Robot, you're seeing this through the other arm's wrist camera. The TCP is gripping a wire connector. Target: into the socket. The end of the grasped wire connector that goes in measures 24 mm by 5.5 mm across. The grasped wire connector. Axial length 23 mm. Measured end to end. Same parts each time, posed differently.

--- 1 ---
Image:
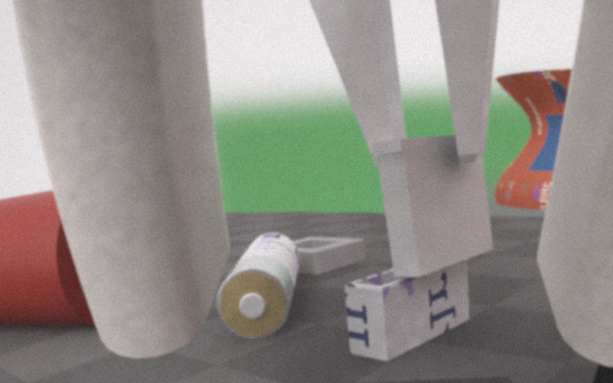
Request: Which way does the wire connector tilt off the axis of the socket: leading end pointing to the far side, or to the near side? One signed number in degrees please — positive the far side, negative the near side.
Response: -2.0
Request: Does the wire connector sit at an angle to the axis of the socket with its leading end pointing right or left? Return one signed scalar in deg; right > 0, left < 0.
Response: 4.7
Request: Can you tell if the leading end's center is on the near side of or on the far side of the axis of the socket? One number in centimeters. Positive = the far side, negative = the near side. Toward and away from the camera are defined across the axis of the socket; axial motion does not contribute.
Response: 0.0
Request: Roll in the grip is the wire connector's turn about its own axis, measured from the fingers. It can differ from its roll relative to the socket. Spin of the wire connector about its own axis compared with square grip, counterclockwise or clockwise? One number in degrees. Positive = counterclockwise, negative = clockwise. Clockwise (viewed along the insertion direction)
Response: -26.1
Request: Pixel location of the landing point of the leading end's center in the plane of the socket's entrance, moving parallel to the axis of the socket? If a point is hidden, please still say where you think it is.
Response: (447, 268)

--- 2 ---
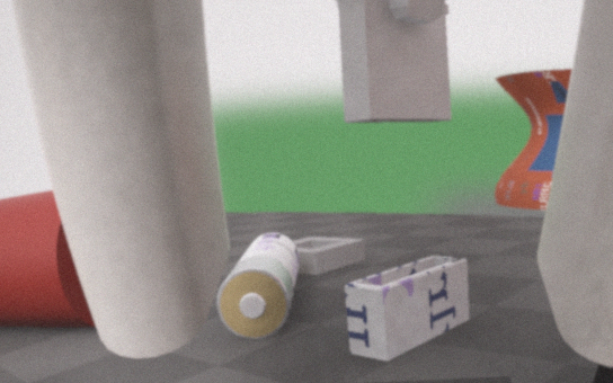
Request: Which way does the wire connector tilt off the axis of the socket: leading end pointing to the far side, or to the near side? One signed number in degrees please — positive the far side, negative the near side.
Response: 0.0
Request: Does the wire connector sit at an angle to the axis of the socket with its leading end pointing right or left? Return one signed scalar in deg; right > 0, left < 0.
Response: 0.0
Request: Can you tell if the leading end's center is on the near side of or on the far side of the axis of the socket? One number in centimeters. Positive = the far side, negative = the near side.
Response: 0.0
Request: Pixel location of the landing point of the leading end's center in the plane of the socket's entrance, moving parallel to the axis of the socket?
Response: (410, 270)

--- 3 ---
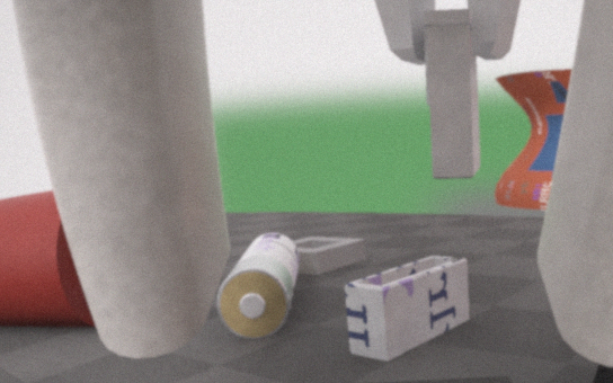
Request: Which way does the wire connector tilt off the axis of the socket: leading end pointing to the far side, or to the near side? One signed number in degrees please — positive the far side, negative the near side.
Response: 0.8
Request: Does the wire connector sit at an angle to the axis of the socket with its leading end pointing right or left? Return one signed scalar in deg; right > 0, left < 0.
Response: -0.7
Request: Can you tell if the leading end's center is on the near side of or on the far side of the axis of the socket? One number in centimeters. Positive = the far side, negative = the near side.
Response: -1.5
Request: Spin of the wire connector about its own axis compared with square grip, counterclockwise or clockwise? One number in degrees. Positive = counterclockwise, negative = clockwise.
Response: 12.3
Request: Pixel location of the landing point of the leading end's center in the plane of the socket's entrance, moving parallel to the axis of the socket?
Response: (463, 286)

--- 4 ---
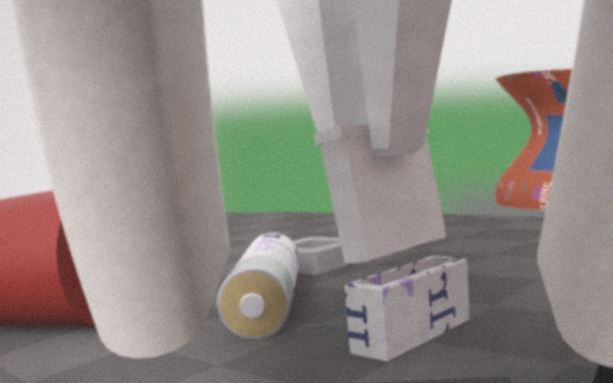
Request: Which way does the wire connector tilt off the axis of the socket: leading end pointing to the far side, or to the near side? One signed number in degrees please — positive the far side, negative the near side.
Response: -5.3
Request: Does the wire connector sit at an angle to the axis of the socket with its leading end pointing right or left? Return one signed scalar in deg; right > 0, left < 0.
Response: 8.1
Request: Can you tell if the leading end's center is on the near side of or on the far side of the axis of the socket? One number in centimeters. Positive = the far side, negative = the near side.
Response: 0.1
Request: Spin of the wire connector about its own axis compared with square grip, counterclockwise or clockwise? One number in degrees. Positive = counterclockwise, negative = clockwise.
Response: 0.0
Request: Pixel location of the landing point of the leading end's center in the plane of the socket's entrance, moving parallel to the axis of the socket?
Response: (400, 269)

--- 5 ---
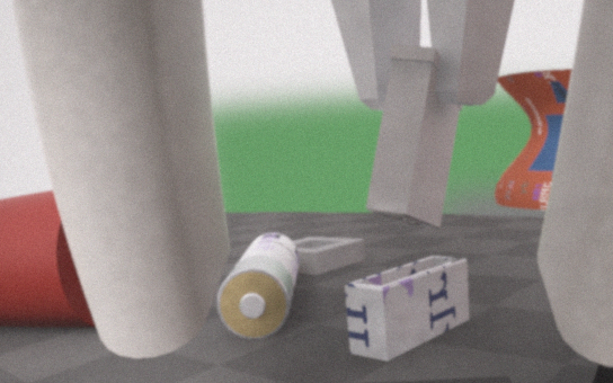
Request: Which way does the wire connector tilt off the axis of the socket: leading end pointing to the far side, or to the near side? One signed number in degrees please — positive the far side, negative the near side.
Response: -9.7
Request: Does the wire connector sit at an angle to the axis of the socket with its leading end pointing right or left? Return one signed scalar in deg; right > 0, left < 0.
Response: -12.8
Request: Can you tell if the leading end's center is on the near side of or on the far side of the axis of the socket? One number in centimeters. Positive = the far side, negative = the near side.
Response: -1.8
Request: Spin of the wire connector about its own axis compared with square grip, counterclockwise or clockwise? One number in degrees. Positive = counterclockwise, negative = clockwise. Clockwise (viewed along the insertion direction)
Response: 22.5
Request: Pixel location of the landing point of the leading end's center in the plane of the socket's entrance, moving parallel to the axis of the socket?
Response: (411, 294)

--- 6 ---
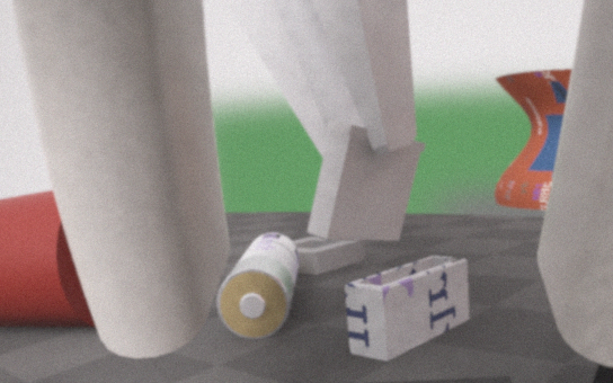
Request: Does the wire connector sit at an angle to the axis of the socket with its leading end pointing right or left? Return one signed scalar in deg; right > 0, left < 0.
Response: -16.9
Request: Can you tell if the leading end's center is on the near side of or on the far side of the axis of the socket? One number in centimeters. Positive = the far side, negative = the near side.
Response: 2.0
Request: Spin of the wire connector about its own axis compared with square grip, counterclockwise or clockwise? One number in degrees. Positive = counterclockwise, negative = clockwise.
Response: 4.5
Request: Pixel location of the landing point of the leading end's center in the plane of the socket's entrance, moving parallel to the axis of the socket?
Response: (356, 254)

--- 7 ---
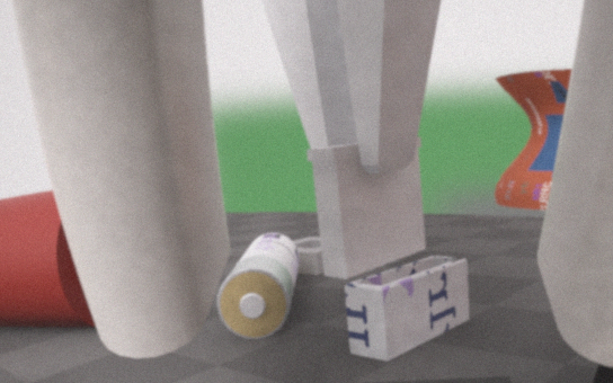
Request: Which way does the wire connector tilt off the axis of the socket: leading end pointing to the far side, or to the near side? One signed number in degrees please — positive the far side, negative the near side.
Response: 2.0
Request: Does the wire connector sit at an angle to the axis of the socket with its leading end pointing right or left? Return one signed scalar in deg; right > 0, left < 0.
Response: 1.4
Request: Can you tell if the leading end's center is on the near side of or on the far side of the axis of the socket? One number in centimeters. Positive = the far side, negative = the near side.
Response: 0.5
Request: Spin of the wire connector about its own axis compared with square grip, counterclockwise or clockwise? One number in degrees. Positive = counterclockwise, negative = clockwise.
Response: 0.0
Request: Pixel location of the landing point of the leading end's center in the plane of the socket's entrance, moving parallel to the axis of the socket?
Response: (378, 266)

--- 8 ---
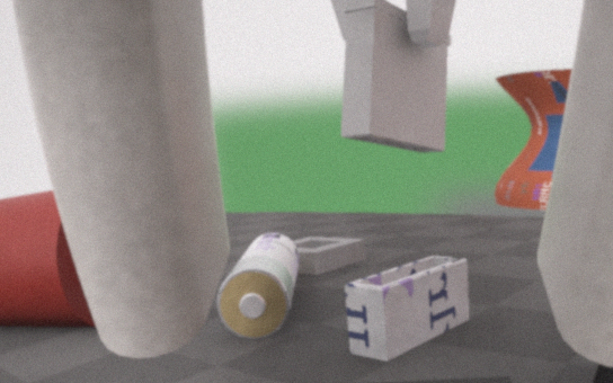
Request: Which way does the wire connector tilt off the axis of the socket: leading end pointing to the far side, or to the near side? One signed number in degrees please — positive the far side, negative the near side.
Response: -6.6
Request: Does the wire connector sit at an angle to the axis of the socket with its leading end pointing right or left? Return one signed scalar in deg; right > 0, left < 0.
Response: -5.1
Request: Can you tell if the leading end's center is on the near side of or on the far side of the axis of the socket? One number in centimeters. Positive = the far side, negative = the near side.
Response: -0.3
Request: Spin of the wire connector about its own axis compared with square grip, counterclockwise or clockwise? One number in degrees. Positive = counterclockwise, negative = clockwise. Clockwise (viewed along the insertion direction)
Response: -10.9
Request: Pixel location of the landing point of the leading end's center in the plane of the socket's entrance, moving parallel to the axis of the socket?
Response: (404, 273)
